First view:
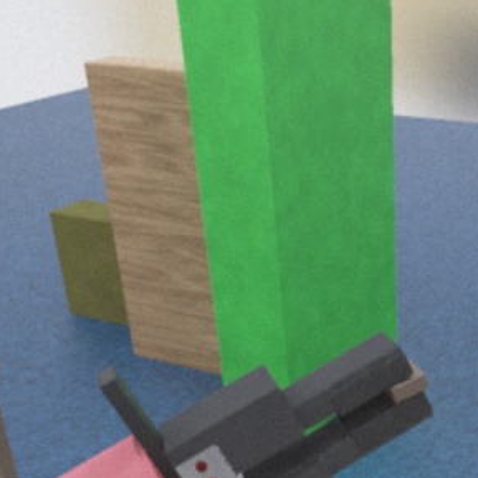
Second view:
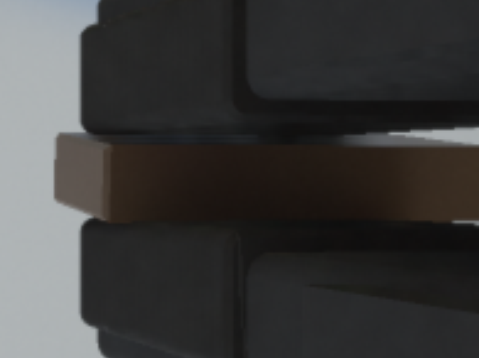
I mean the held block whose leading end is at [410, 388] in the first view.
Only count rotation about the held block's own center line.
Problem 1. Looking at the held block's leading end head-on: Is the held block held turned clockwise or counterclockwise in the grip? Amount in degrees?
Clockwise, 5.5°

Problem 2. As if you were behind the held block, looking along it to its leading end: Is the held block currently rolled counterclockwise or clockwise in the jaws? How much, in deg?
Counterclockwise, 5.5°

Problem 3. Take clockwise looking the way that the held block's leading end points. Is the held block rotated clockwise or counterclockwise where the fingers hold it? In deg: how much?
Counterclockwise, 5.5°
